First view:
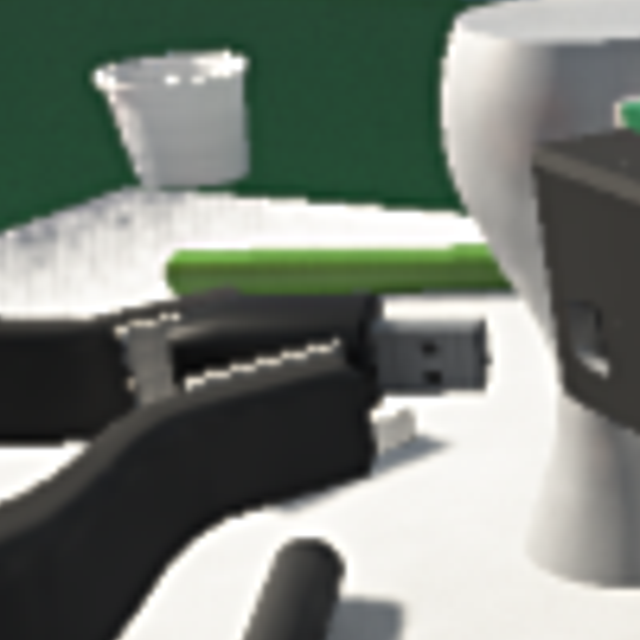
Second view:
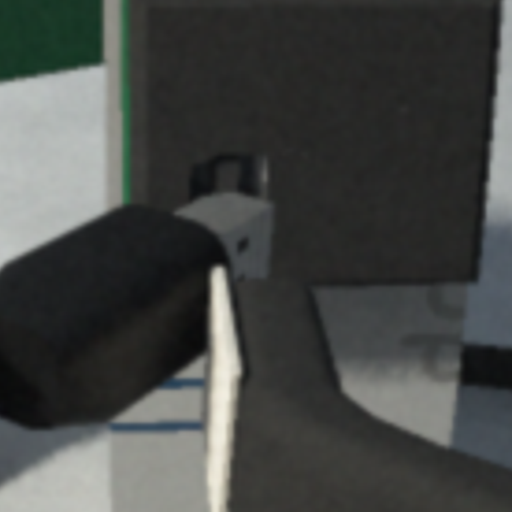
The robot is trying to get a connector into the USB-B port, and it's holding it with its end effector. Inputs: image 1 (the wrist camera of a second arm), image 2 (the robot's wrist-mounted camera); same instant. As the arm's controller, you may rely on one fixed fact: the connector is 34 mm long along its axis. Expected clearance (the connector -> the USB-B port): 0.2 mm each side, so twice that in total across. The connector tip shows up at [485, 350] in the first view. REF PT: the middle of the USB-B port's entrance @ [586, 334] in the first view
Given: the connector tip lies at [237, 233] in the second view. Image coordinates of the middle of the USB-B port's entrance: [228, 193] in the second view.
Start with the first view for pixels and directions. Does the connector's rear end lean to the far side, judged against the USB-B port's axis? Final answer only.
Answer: Yes
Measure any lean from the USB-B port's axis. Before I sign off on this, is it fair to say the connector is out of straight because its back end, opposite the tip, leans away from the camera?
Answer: Yes
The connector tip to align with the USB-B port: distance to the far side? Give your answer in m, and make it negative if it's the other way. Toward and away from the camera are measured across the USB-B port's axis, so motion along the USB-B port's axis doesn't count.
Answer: 0.0003
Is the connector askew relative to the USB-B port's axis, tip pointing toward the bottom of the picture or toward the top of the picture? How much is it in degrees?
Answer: 14° down
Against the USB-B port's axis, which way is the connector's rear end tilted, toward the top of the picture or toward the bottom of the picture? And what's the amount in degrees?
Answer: 14° up
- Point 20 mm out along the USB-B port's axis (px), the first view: [433, 376]
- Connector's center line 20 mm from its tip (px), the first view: [306, 353]
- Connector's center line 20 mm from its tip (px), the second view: [113, 308]
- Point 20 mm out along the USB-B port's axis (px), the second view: [245, 279]
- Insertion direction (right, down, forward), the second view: [-0.01, -0.30, 0.95]
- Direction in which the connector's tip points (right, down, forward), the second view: [0.56, -0.21, 0.80]
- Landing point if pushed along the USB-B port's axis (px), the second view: [226, 181]
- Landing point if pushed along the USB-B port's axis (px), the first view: [584, 323]
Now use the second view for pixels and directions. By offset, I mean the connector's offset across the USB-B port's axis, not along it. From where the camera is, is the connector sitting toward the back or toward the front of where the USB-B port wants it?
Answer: front
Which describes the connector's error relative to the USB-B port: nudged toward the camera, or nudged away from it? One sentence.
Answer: It's nudged toward the camera.
